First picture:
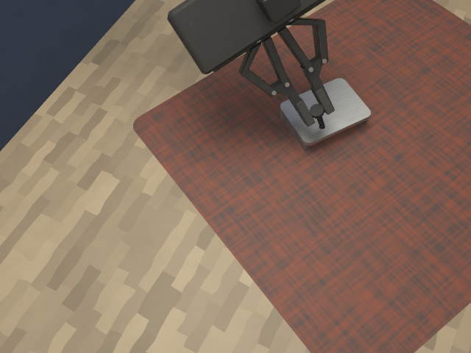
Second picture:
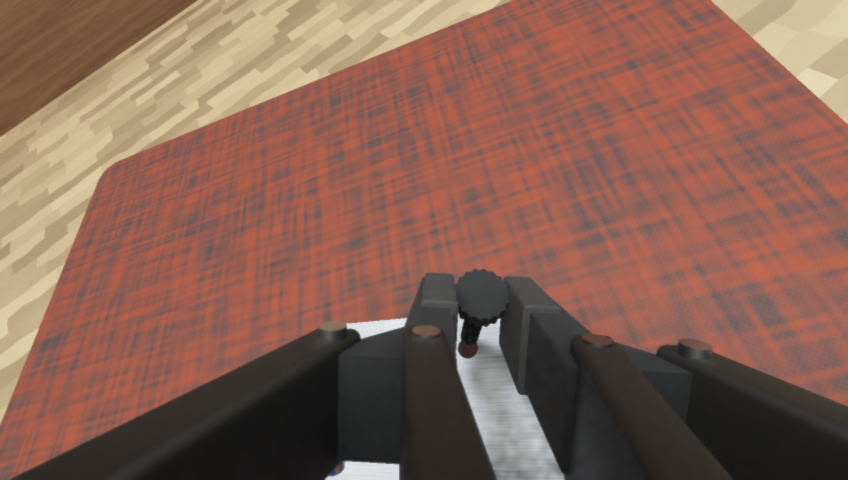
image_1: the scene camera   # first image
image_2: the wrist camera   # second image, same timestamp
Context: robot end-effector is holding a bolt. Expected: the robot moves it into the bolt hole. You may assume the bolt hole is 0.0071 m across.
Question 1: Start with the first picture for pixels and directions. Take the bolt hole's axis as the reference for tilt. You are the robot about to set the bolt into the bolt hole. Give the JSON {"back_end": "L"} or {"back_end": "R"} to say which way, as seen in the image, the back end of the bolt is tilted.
{"back_end": "L"}
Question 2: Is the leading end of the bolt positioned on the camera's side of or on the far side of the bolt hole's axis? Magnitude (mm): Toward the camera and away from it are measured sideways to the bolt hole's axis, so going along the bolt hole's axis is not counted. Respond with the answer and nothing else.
2.6 mm to the camera's side
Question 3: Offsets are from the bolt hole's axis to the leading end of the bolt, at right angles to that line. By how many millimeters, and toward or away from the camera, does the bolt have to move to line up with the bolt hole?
2.6 mm away from the camera.
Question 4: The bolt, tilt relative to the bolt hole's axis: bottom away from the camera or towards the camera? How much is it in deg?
13° away
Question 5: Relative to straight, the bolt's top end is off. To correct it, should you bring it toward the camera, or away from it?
away
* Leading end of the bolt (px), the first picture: [321, 124]
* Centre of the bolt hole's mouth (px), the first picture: [322, 126]
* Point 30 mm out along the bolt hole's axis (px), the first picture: [324, 109]
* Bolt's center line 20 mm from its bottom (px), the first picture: [318, 116]
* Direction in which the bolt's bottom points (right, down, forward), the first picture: [0.33, 0.32, 0.89]
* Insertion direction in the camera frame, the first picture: [0.07, 0.50, 0.86]
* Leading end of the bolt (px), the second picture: [469, 336]
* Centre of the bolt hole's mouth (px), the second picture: [467, 348]
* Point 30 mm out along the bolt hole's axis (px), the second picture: [444, 319]
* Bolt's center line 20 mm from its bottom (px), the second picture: [475, 314]
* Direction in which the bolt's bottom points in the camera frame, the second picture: [0.00, 0.53, 0.85]
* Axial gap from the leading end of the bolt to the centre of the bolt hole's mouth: 7.0 mm
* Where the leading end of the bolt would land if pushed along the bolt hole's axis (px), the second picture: [473, 342]
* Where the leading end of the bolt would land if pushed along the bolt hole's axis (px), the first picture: [321, 128]
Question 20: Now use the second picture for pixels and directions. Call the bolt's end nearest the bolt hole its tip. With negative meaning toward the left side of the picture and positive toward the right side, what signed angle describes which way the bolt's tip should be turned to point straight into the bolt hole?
+18°
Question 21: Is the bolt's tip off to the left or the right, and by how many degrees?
The left, 18°
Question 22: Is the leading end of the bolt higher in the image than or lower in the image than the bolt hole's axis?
Higher
